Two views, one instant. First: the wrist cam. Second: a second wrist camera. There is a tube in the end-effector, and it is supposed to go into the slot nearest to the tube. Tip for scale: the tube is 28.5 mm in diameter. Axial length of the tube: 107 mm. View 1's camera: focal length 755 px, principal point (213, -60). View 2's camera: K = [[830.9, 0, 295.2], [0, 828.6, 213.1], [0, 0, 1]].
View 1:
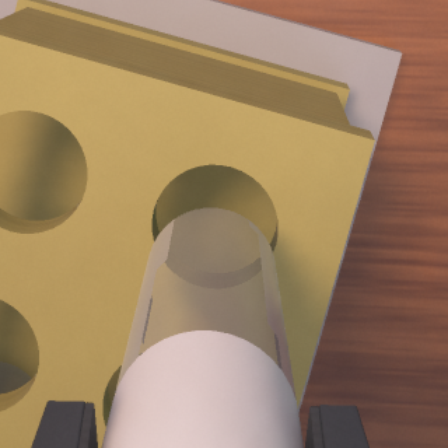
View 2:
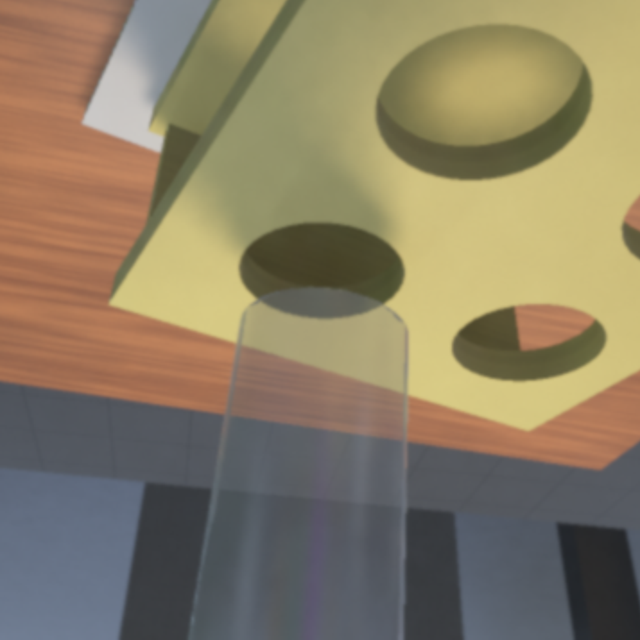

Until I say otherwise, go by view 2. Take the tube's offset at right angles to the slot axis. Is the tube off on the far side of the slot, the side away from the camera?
No
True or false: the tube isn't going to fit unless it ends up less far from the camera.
False
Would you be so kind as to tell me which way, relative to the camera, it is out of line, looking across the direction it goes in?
Toward the camera
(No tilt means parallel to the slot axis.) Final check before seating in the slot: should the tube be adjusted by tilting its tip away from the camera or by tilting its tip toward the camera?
It should be adjusted by tilting its tip 2° away from the camera.
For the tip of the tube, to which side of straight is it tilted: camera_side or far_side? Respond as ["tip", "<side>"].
["tip", "camera_side"]
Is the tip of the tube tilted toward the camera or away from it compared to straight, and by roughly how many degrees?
Toward the camera, 2°
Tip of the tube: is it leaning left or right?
Right.
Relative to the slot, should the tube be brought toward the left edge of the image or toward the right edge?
It should be brought toward the left edge.
